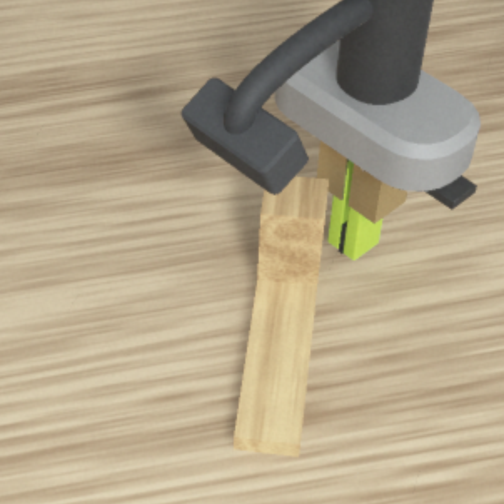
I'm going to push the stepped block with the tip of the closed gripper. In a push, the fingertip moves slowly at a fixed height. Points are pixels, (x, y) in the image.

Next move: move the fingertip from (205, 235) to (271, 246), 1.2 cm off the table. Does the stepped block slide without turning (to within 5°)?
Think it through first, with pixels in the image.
In the image, it goes mostly right.
The center of mass is at (286, 286). Projected to the push's height, it's at (285, 297).
The push's line passes above the center of mass.
Pushing right, above the center of mass, turns it clockwise.
Answer: No
